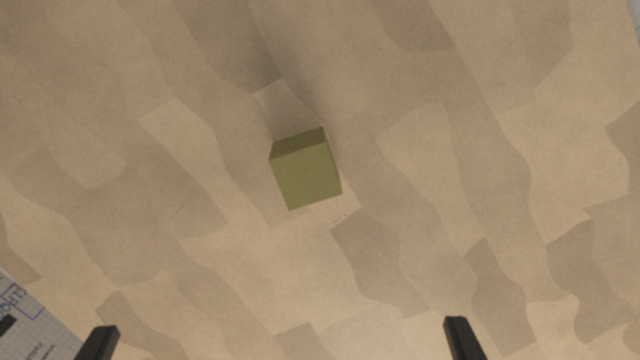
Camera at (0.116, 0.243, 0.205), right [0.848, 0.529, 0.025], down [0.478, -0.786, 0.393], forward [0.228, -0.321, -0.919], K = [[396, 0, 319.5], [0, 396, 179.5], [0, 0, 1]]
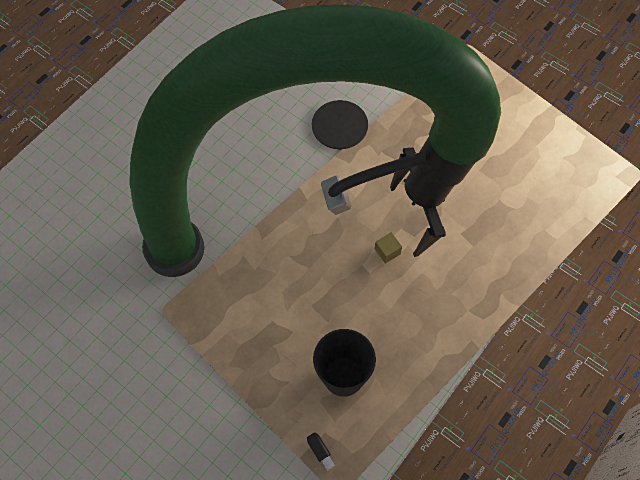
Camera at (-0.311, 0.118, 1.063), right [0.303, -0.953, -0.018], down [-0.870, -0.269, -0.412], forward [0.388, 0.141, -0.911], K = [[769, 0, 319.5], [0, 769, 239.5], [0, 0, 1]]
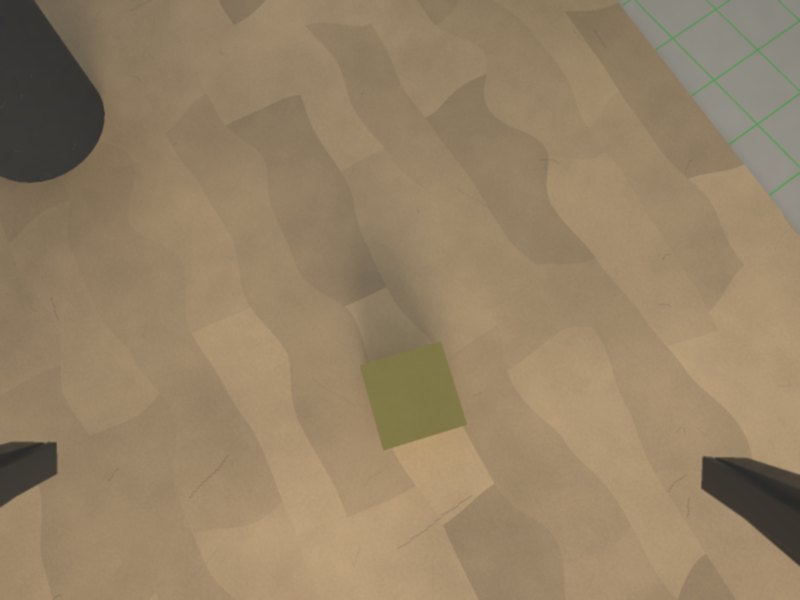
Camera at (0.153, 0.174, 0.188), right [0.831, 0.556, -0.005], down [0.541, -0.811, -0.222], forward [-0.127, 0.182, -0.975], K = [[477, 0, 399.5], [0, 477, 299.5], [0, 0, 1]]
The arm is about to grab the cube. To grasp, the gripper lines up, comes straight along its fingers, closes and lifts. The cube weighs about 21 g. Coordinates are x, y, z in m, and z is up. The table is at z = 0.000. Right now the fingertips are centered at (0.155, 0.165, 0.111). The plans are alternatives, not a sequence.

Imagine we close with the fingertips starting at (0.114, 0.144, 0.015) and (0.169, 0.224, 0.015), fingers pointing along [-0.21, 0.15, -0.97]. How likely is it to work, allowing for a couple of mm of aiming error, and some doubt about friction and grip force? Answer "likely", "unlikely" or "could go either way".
likely

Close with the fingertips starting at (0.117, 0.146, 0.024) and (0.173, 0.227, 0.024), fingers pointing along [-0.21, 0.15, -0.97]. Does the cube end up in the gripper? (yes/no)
yes

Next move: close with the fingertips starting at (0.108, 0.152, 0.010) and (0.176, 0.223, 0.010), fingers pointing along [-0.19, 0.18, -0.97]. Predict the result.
It's held firmly, and lifts cleanly.

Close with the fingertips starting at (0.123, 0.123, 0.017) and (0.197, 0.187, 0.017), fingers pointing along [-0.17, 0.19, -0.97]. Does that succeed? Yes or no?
No

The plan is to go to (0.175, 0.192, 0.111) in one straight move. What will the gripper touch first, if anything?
Nothing

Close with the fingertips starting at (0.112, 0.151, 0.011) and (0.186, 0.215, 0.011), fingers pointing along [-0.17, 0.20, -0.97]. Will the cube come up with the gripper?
Yes.

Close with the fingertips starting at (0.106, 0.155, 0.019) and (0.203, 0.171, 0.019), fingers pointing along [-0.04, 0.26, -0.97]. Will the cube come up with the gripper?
No.

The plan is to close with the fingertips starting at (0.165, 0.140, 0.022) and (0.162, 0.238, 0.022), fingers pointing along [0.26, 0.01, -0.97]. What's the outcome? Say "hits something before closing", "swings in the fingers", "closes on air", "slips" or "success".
slips

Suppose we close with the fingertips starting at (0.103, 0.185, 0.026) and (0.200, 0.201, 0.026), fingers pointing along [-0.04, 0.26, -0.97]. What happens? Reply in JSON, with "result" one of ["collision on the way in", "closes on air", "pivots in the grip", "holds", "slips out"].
{"result": "slips out"}

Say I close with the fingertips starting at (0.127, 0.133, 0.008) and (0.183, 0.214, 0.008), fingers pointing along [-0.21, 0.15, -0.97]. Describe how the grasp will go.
It's held firmly, and lifts cleanly.

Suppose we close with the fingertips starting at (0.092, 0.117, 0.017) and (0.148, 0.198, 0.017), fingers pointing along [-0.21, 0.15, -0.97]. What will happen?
A finger hits the cube on the way in.
